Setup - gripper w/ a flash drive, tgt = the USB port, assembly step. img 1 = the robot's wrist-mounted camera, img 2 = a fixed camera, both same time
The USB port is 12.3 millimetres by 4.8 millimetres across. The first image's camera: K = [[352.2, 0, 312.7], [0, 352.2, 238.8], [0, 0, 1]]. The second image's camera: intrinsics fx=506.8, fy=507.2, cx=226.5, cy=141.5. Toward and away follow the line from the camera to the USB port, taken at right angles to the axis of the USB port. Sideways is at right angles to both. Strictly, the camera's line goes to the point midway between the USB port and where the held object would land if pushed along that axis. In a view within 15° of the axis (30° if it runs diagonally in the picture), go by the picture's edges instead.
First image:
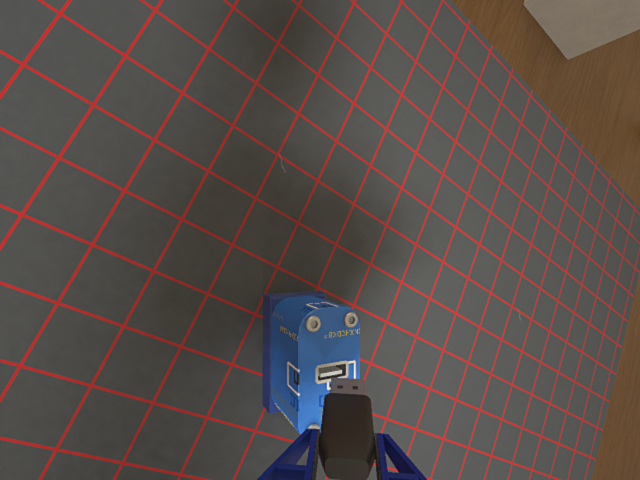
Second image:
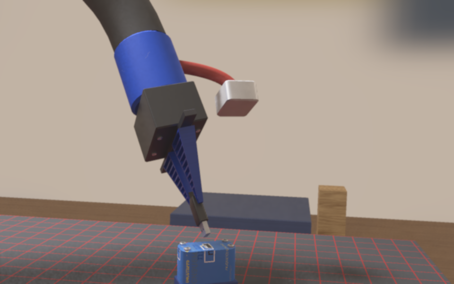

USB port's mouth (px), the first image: (332,372)
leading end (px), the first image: (347,383)
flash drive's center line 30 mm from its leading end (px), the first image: (346,446)
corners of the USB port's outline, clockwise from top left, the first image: (318,368), (345,363), (345,375), (318,380)
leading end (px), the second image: (206,235)
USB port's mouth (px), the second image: (207,245)
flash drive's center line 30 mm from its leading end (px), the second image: (196,205)
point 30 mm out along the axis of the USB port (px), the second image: (208,213)
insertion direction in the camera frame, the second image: [-0.03, 1.00, 0.09]
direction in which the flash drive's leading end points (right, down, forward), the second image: [0.34, 0.87, -0.35]
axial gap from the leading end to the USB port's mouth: 10 mm
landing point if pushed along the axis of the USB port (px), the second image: (206,246)
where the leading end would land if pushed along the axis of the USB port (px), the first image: (334,374)

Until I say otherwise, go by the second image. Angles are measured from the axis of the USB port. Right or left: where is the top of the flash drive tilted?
left

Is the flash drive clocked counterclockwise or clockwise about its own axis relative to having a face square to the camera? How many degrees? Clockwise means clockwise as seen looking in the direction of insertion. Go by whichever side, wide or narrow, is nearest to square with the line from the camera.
Can't tell exactly from this view: probably between 4.0° clockwise and 31.0° counterclockwise. A closer look or another angle would help.

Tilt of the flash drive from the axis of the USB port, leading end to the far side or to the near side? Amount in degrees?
near side, 27.8°

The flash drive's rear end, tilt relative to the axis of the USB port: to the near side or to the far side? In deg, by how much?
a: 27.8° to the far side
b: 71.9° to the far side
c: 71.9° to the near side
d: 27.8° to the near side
a

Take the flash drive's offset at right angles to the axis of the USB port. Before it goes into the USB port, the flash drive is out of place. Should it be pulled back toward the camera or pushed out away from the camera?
Pushed out

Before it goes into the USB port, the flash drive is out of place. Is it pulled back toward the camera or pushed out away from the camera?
Pulled back
